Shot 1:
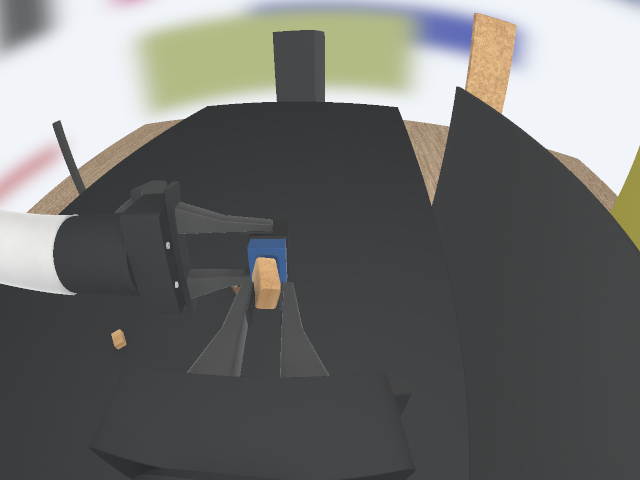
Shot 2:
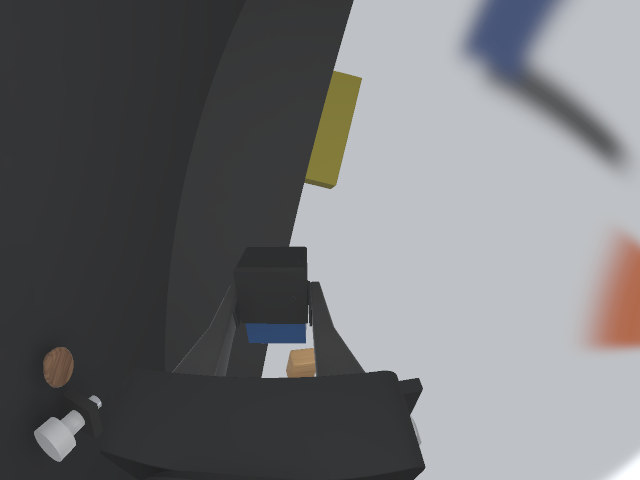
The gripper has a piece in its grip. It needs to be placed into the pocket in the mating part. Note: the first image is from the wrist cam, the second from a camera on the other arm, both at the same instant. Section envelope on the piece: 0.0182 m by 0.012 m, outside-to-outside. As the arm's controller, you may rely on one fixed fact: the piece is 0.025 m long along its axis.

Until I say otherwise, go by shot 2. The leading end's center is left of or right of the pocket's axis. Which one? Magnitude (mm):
14.7 mm right

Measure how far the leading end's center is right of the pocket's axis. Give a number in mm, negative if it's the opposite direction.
14.7

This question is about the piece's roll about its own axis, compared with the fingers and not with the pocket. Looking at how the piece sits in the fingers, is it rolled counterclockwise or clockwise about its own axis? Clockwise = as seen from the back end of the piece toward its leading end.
Clockwise

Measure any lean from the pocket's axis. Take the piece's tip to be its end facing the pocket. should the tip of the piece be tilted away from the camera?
yes

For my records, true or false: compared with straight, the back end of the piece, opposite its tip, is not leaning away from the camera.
False

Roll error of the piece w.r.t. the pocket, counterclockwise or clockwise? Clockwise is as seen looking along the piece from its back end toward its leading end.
Clockwise

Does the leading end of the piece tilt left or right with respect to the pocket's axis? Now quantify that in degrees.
10.3° right

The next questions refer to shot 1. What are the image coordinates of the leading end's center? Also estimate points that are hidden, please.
(263, 268)

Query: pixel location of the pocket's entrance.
(267, 268)

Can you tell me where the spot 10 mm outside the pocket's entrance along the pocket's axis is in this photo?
(266, 276)

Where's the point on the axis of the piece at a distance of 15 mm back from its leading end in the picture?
(266, 286)

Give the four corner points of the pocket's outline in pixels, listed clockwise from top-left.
(256, 256), (276, 256), (278, 280), (259, 280)

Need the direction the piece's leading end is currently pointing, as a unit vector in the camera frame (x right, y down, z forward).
[-0.26, -0.61, 0.75]

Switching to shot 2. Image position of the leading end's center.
(305, 355)

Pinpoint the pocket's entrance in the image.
(279, 329)

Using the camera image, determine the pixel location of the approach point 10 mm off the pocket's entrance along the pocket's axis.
(280, 341)

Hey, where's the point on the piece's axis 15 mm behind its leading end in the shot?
(301, 367)

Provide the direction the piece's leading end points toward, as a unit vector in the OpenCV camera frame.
[0.20, -0.84, -0.51]

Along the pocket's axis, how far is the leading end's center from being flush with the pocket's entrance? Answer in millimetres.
22.5 mm

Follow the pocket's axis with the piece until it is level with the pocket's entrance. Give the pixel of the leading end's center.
(303, 329)

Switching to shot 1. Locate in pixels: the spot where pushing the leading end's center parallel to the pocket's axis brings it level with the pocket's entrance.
(266, 250)
